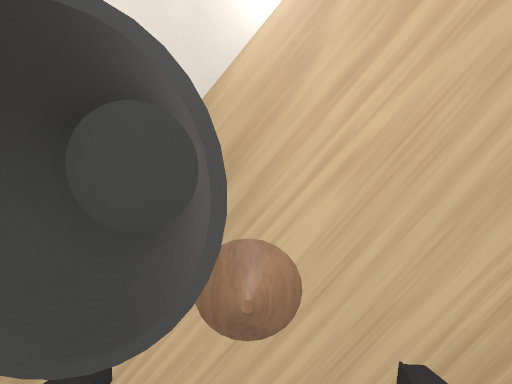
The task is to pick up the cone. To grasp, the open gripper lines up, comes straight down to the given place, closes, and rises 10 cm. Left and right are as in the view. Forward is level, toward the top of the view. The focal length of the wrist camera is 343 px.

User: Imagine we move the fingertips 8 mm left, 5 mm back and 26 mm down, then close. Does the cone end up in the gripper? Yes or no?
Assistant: No

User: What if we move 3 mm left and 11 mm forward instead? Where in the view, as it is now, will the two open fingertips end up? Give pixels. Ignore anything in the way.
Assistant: (102, 337) and (391, 347)
